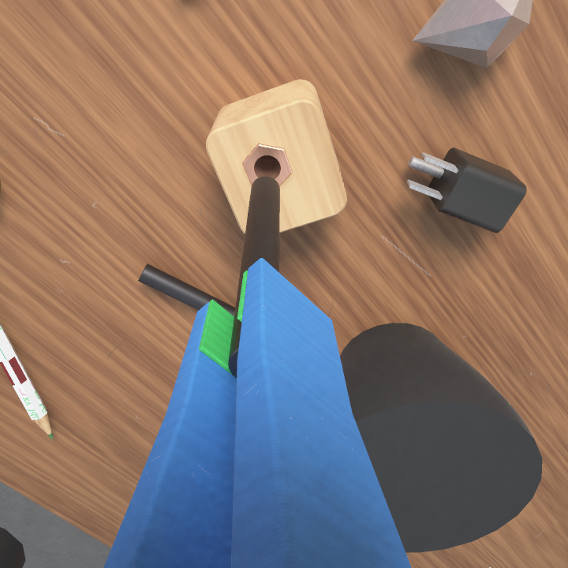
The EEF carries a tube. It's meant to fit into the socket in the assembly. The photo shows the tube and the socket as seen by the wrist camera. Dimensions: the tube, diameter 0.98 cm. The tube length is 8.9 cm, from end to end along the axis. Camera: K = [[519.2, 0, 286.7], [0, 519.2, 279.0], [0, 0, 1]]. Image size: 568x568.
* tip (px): x=265, y=189
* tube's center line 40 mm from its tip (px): x=261, y=246
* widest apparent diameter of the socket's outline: 27 px
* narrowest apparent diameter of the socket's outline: 26 px
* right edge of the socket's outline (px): x=280, y=169
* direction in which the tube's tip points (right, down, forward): [-0.01, -0.53, 0.85]
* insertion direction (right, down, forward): [0.00, -0.52, 0.85]
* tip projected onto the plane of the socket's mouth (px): x=267, y=168
